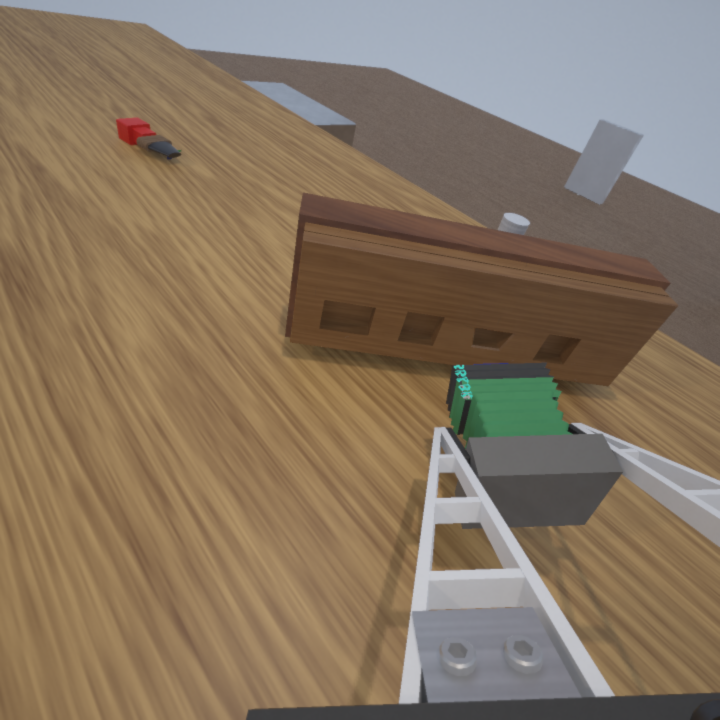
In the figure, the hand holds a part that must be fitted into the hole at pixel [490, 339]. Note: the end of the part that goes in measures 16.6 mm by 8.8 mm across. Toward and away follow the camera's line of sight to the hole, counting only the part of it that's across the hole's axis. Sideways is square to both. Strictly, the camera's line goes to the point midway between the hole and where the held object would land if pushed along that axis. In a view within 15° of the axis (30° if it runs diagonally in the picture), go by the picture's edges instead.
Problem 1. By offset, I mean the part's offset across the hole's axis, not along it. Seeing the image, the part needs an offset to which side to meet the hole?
The right

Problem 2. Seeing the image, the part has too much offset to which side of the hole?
The left

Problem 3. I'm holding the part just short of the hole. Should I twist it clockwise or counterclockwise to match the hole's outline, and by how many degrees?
Clockwise, 12.7 degrees.

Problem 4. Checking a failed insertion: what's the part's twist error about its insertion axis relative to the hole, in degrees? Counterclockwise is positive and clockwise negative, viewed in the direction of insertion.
12.7°

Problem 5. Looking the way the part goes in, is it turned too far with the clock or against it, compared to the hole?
Against it

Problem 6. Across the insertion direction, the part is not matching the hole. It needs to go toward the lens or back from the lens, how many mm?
Back from the lens, 12.4 mm.

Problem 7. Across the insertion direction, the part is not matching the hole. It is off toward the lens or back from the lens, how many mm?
Toward the lens, 12.4 mm.
